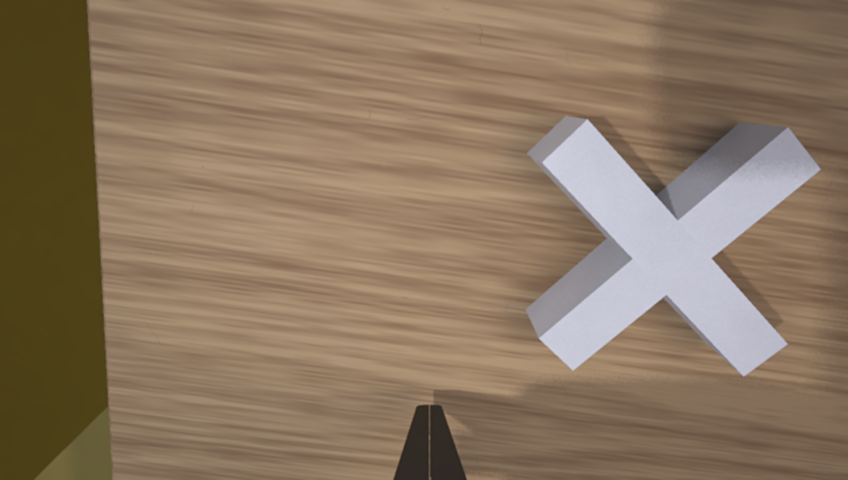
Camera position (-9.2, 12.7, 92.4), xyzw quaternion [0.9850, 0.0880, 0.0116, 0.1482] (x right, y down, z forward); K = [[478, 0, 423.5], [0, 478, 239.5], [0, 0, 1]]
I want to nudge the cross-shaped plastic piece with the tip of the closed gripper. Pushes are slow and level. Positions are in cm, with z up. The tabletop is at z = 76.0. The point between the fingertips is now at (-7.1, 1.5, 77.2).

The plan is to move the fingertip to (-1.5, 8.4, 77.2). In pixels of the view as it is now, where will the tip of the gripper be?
(628, 266)

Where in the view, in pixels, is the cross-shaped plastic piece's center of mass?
(655, 247)

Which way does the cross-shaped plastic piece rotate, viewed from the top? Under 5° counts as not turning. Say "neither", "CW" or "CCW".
neither

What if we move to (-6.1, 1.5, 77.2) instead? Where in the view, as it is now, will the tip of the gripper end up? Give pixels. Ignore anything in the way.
(454, 414)
